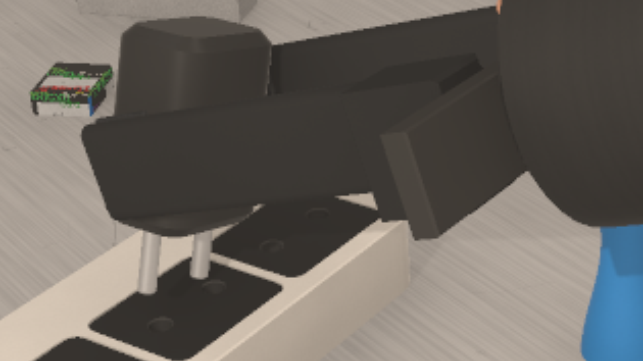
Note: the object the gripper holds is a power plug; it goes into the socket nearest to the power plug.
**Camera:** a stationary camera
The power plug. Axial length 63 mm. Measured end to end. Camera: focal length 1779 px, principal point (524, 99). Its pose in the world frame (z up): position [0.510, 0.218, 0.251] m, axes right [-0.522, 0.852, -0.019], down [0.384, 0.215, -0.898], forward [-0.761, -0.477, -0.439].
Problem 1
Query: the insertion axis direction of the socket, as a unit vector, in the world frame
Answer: [0.00, 0.00, -1.00]
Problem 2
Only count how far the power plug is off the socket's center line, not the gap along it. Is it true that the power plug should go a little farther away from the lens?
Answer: No
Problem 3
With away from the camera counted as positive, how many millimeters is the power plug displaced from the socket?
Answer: 3 mm
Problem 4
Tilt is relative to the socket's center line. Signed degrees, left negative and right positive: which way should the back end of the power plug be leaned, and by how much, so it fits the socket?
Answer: -12°
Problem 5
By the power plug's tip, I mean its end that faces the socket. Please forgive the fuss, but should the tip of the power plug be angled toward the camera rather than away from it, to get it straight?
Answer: No
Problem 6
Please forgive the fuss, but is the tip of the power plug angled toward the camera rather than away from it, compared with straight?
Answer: Yes
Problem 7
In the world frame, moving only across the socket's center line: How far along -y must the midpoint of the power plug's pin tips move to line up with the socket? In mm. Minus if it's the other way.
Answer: -4
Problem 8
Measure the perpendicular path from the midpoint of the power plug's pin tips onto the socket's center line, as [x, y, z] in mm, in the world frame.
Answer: [0.0, 3.8, 0.0]
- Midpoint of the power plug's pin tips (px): (173, 284)
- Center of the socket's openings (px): (187, 305)
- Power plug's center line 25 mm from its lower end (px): (183, 183)
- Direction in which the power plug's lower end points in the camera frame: [-0.13, 0.97, 0.19]
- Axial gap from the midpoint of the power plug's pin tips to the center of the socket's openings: 5 mm
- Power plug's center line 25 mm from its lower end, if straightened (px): (161, 193)
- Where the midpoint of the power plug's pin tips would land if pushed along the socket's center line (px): (175, 301)
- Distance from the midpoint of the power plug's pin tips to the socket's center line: 4 mm
